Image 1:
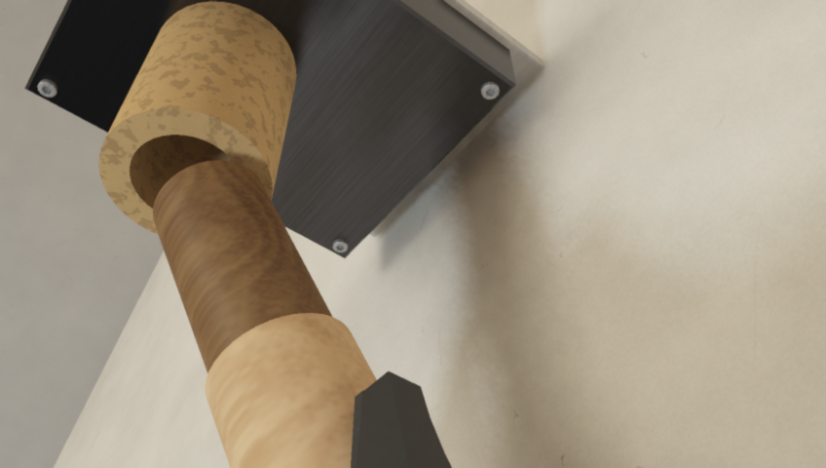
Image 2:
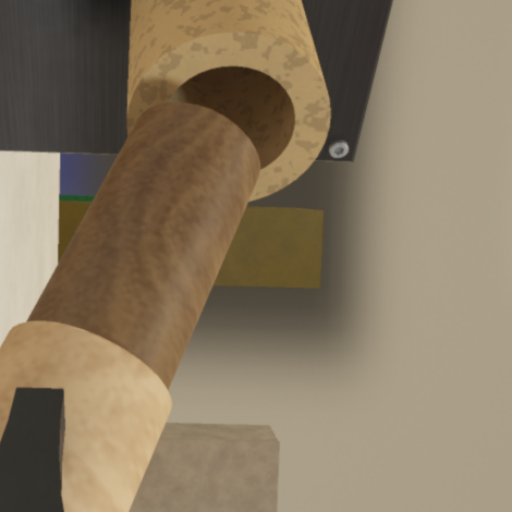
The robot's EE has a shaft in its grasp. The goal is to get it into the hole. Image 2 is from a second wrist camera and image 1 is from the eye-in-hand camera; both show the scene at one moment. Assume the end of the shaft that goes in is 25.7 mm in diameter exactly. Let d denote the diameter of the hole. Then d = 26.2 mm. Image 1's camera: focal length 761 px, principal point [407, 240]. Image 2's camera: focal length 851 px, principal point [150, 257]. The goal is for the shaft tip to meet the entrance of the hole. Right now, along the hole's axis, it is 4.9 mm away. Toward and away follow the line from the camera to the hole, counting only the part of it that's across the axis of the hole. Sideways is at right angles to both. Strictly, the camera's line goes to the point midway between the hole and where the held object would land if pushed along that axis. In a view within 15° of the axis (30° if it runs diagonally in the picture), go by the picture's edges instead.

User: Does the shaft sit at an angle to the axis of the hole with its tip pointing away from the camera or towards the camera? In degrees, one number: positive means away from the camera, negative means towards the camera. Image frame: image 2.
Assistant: -11

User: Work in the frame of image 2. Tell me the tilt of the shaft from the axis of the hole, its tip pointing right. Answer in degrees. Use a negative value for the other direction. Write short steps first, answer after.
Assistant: Tip at [199, 145]
50 mm back along its center line: [94, 362]
If it were straight, that would be at [213, 338]
The difference has a component of 126.9 px left
At about 6.37 px/mm, that's 126.9 / 6.37 = 19.9 mm
Its rear end leans asin(19.9 / 50) = 23° that way, so its tip points right
Final answer: 23

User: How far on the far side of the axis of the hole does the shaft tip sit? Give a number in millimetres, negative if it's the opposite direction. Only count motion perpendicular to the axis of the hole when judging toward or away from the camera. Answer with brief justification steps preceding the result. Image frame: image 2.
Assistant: Image 2: tip at [199, 145], hole at [228, 125]
Image 1: tip at [208, 201], hole at [186, 181]
Let g be the gap along the axis, d the offset away from image 2's camera, and s the offset to the right in image 2
s ≈ -5.9 mm
In image 2 it looks 3.1 mm out along the axis: 0.56 g + 0.83 d + 0.03 s = 3.1
In image 1 it looks 2.9 mm out along the axis: 0.65 g - 0.76 d - 0.04 s = 2.9
Solving: g = 4.9 mm, d = 0.7 mm
Final answer: 0.7

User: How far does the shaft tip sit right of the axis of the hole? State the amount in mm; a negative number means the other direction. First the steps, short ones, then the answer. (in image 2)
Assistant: Tip at [199, 145], hole at [228, 125]
Gap along the axis ≈ 4.9 mm
Pushed straight in, it lands at [198, 131]
Its miss has a component of 30.1 px left
Scale that way ≈ 5.1 px/mm
Offset = 30.1 / 5.1 = 5.9 mm
Final answer: -5.9
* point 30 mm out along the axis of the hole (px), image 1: [155, 271]
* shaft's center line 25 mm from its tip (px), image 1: [239, 272]
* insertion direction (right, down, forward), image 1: [0.00, -0.68, 0.74]
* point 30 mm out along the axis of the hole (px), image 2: [240, 224]
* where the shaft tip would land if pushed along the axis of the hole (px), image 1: [212, 188]
